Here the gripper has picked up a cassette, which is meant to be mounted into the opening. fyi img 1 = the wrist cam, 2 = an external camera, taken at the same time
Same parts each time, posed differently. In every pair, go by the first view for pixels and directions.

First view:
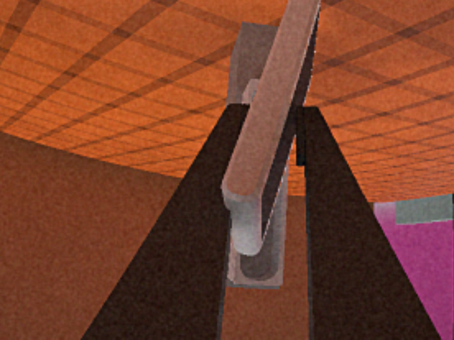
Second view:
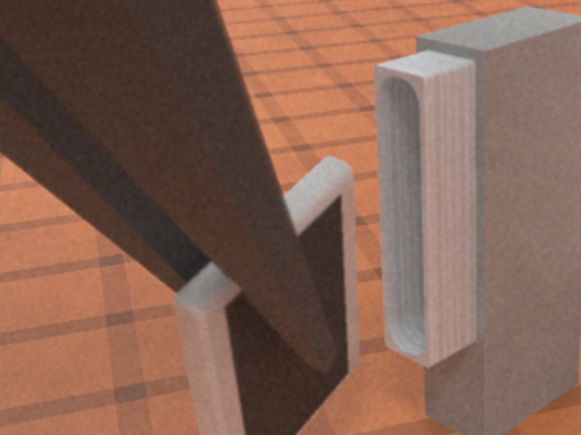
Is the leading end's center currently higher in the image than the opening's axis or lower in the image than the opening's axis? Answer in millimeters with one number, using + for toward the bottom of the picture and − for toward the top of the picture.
-4.4
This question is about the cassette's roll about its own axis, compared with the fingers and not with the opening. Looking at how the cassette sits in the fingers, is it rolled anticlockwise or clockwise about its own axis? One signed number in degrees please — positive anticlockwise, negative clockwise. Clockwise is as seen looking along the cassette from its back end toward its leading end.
-14
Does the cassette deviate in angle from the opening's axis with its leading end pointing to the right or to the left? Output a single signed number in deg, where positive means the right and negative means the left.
10
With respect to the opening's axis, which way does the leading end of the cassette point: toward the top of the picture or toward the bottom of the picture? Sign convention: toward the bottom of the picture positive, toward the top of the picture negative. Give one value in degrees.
16
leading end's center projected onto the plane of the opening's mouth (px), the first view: (265, 166)
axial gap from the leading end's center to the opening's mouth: 16.4 mm

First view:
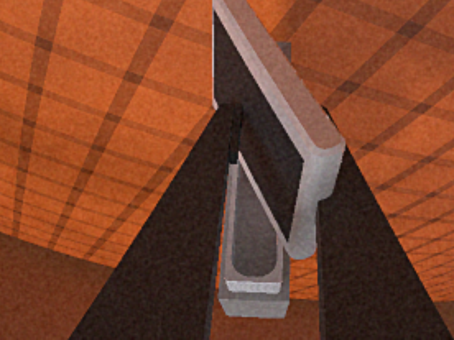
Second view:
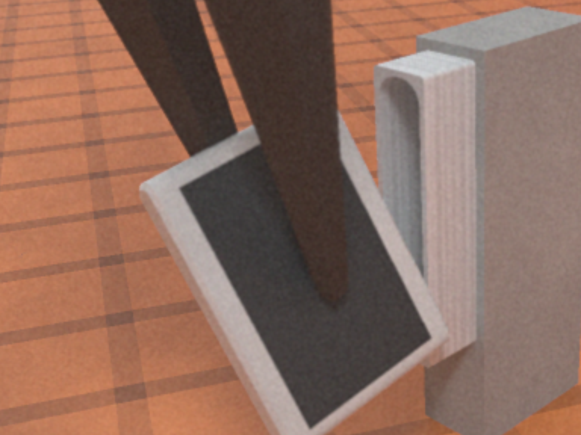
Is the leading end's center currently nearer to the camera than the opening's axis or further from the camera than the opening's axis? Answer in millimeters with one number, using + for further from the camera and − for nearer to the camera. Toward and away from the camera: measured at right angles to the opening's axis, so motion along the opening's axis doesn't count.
-2.8
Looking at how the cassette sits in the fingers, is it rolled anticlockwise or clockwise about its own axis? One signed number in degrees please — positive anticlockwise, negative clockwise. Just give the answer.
25
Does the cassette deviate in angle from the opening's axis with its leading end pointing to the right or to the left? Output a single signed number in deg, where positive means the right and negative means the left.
-3
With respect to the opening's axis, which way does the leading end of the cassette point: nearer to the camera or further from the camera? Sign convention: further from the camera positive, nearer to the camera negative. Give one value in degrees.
-11
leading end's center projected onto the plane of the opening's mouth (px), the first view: (257, 178)
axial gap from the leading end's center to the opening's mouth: 4.9 mm

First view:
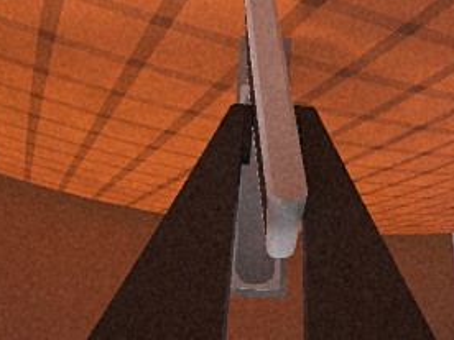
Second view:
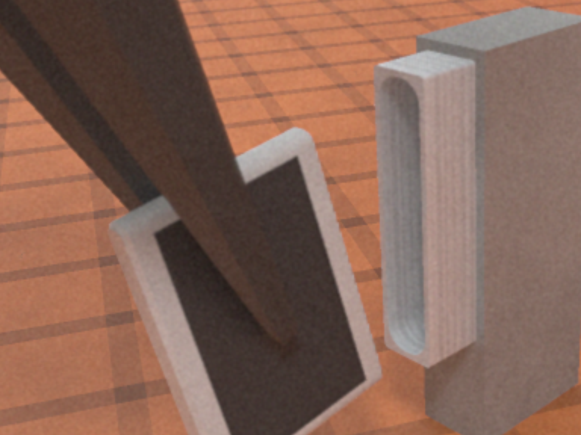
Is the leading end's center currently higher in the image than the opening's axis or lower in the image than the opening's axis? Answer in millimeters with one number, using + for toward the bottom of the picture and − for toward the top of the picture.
-3.6
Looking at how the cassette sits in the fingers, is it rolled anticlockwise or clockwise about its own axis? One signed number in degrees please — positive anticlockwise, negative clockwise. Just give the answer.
8
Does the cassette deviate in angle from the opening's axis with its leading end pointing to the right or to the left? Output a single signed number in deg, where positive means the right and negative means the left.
0
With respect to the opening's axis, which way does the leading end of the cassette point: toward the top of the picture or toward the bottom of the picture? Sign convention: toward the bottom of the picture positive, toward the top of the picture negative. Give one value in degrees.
9
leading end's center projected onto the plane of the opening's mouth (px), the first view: (268, 171)
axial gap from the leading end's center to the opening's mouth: 14.9 mm

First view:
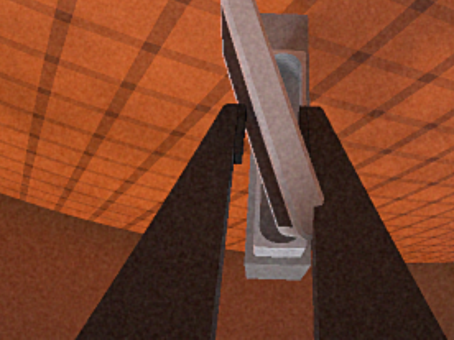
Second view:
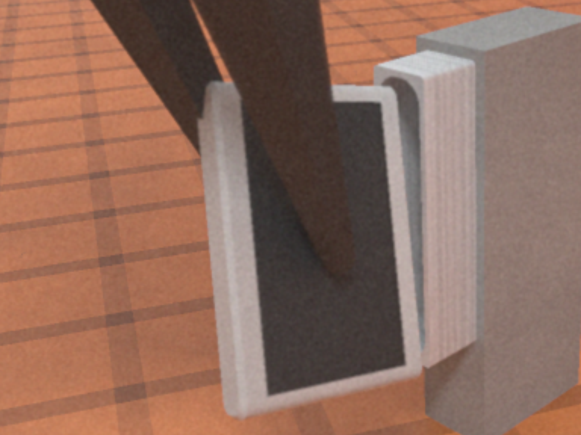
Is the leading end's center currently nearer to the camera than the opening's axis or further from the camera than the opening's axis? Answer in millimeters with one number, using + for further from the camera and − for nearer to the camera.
-2.4
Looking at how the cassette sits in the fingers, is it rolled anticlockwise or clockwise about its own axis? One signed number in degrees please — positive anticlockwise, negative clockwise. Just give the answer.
20
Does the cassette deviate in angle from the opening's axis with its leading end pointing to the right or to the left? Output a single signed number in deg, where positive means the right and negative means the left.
-4
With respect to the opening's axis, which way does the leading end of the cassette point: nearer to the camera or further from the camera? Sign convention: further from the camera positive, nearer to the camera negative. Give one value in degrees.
13
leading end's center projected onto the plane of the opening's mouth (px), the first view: (260, 146)
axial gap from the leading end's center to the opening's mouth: 6.9 mm
